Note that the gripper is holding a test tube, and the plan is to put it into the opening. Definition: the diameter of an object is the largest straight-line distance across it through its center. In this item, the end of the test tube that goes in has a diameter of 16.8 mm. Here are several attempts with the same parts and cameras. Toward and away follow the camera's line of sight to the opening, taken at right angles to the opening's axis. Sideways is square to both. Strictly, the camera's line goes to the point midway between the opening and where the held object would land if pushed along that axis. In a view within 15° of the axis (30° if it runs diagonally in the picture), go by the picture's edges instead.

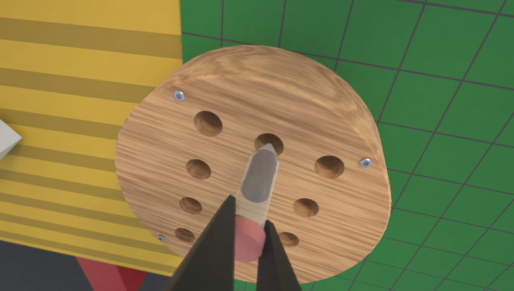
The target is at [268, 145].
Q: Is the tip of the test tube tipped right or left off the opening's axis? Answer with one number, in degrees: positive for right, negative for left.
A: 0
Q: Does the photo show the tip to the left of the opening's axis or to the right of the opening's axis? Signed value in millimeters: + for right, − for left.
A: 0.2
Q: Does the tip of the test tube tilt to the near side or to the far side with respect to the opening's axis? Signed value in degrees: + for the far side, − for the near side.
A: 0
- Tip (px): [269, 146]
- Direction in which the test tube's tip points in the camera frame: [0.20, -0.58, 0.79]

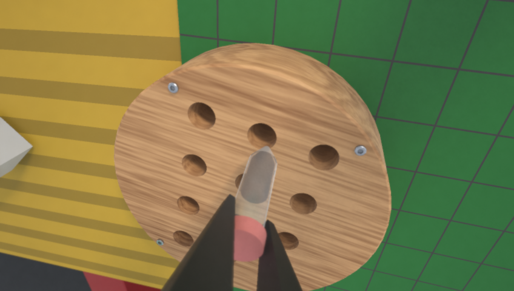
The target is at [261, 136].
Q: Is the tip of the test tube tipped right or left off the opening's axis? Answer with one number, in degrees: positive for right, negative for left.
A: -4
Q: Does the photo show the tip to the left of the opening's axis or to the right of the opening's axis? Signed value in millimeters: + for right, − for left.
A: 5.8
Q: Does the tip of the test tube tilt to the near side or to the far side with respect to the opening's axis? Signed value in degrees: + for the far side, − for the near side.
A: -1
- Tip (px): [266, 148]
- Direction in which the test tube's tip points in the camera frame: [0.17, -0.55, 0.82]

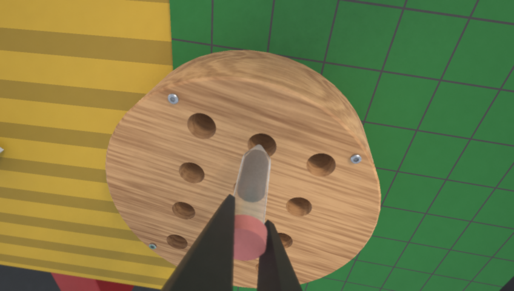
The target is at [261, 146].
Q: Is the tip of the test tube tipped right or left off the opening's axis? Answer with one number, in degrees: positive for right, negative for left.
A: -2
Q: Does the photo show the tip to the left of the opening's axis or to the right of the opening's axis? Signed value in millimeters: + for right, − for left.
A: -1.6
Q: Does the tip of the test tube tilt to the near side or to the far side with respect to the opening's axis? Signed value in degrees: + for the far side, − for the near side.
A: 0
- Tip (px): [258, 147]
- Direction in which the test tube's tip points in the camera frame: [0.09, -0.56, 0.82]

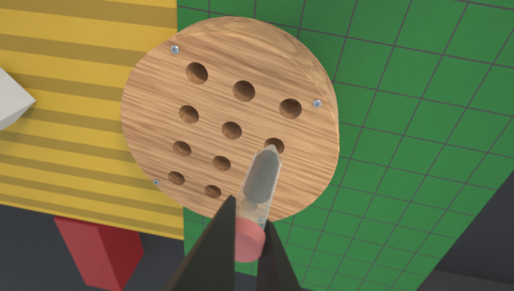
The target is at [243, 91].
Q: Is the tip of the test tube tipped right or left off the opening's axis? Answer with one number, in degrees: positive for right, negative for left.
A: 2
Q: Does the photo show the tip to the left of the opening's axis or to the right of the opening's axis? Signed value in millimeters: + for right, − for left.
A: 32.5
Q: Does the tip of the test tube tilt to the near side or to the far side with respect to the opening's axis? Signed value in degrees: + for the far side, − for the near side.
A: -2
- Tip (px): [272, 147]
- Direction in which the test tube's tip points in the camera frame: [0.22, -0.58, 0.78]

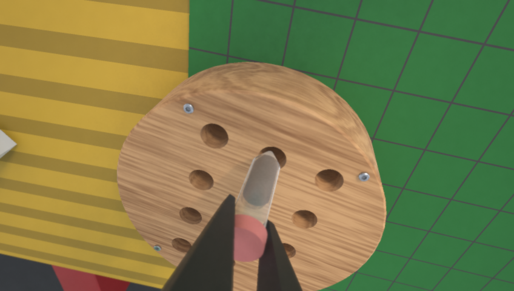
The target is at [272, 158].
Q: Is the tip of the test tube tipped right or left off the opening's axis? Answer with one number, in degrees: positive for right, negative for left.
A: 2
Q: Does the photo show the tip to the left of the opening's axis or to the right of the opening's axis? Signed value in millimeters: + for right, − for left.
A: -2.2
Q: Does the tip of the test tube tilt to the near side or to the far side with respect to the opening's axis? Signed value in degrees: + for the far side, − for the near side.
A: 2
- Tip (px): [269, 153]
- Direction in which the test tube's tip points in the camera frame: [0.19, -0.51, 0.84]

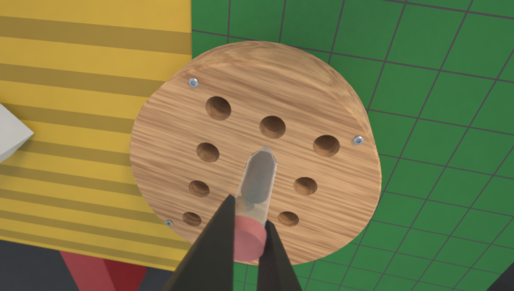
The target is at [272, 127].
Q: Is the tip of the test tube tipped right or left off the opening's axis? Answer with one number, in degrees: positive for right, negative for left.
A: 0
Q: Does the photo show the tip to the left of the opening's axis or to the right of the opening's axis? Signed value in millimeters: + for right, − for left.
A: 0.0
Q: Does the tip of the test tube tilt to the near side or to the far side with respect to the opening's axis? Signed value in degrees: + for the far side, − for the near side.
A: 0
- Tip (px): [266, 148]
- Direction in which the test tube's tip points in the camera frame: [0.17, -0.55, 0.82]
